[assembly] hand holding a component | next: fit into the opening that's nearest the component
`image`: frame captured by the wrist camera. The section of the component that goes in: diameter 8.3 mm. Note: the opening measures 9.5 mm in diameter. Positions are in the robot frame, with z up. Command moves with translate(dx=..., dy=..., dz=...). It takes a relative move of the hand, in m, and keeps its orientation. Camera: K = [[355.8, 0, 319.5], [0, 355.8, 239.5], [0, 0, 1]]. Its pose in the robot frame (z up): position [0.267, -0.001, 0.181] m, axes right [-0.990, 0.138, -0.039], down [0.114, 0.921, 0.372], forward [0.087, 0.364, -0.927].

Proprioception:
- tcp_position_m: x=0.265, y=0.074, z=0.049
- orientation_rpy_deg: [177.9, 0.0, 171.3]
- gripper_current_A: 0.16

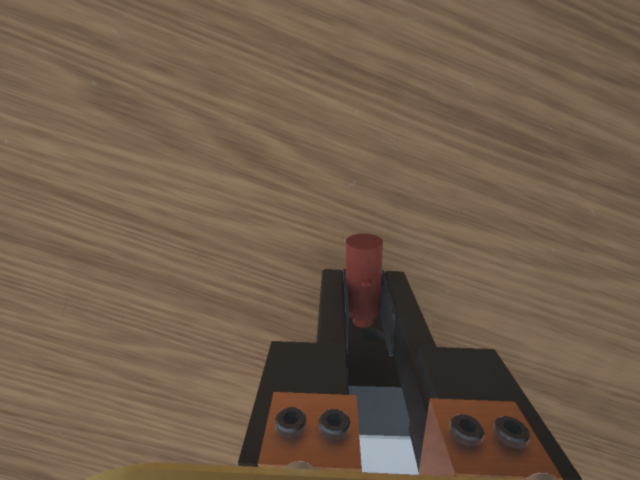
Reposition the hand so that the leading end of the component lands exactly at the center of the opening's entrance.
translate(dx=-0.003, dy=0.009, dz=-0.003)
